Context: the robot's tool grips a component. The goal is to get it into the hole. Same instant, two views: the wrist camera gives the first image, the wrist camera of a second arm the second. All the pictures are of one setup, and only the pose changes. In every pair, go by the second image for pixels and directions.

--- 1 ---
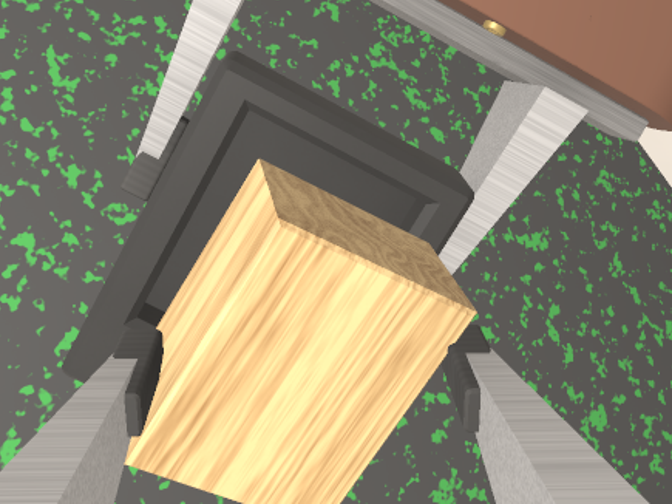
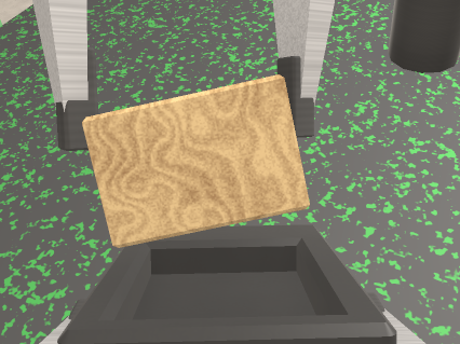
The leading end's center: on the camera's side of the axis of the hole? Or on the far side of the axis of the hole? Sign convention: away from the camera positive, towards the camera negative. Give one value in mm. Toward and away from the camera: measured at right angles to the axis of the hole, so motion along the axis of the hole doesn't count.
+0.8
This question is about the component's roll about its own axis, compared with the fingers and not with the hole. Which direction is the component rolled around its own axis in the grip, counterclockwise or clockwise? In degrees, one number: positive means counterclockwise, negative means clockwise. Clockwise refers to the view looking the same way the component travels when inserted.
-32
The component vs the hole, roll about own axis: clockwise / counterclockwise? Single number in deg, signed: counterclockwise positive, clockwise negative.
-2
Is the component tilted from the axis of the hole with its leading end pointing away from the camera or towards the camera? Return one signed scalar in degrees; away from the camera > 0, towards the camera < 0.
-1

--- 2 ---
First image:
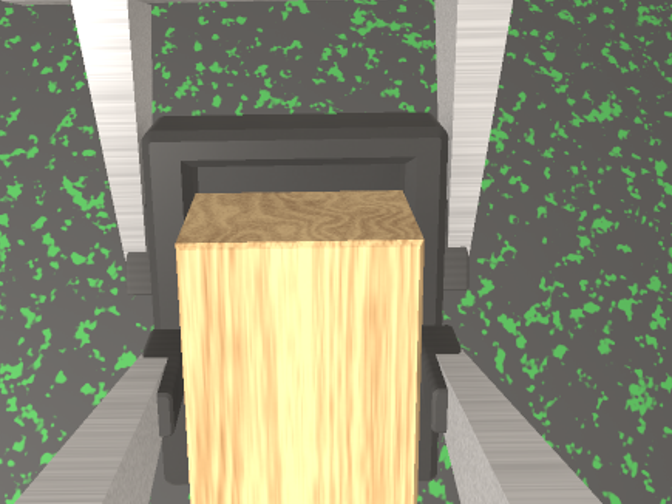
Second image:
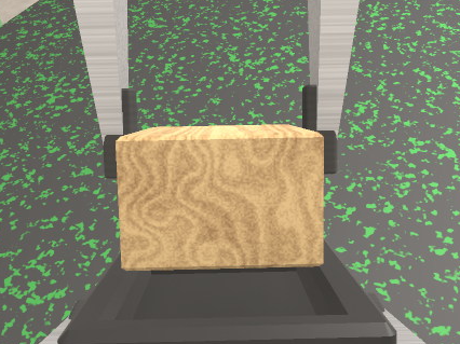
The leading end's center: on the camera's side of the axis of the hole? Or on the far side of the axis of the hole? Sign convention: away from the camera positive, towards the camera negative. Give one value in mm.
0.0
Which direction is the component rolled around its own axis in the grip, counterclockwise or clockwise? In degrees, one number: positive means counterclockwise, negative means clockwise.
0
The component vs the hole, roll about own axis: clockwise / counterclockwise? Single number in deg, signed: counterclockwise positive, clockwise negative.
0
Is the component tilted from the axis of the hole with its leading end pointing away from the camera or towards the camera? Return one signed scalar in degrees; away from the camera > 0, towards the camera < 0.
0

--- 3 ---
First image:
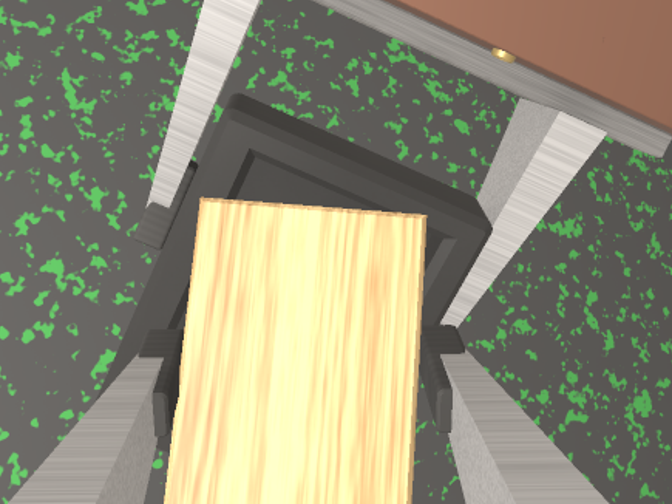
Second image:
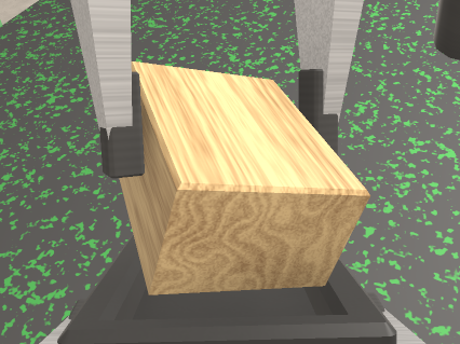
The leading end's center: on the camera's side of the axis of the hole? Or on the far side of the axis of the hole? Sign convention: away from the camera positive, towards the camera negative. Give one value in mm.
-0.6
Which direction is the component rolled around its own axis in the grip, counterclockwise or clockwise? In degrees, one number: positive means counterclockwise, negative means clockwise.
-6
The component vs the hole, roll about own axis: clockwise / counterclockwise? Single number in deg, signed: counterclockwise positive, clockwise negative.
+21
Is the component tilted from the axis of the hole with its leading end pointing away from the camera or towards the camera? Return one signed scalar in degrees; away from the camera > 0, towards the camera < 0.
+25

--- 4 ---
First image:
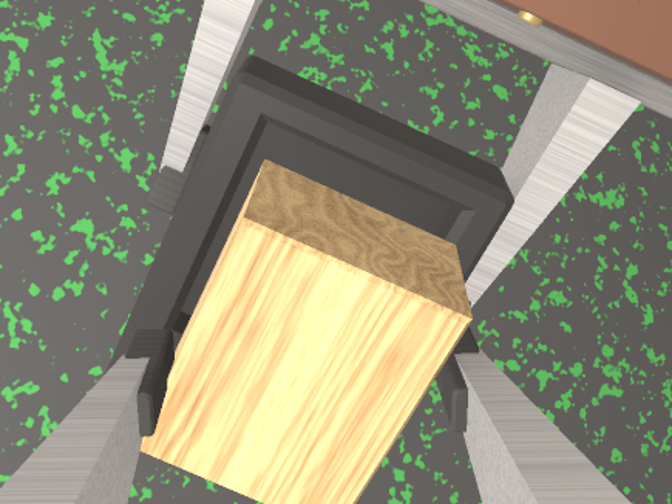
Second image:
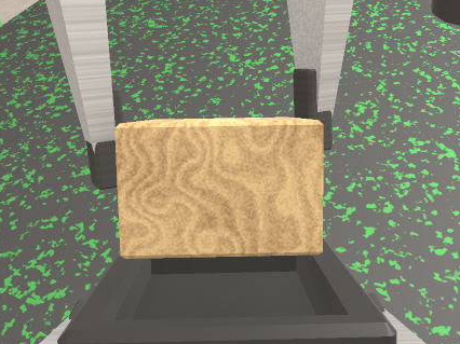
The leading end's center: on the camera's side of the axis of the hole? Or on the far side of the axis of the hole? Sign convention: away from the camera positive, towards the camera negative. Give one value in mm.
0.0
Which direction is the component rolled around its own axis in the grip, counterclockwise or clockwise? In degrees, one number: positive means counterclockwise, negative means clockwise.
-25
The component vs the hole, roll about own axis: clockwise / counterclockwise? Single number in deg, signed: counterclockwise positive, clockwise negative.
0
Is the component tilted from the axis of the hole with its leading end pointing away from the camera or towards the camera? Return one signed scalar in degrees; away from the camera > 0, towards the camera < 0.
0

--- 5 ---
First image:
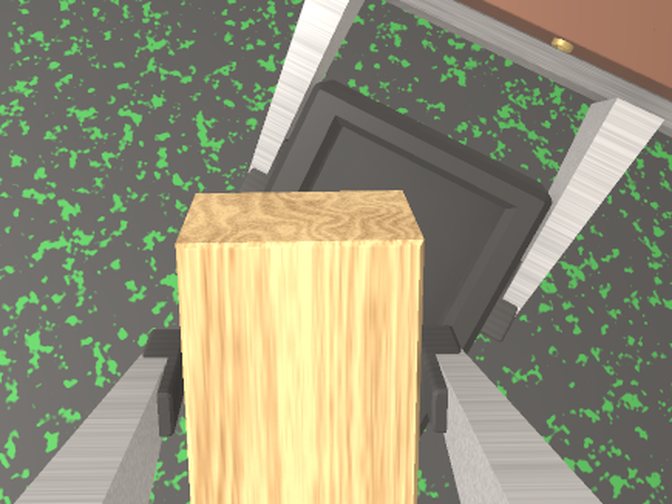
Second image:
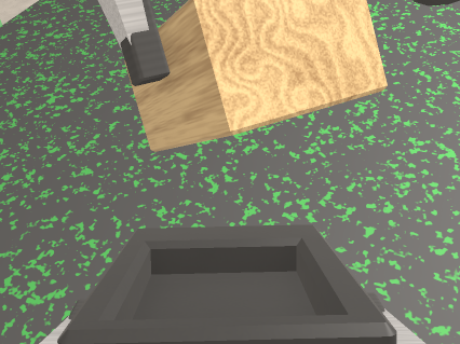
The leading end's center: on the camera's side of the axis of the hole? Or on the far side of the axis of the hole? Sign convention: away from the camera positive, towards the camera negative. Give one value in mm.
+4.2
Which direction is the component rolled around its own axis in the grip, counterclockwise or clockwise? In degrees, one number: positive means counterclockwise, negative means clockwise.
0
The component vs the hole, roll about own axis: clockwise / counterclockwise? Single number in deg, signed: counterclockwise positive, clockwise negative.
+26
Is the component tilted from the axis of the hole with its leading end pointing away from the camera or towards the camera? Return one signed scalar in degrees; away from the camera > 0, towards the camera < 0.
-1
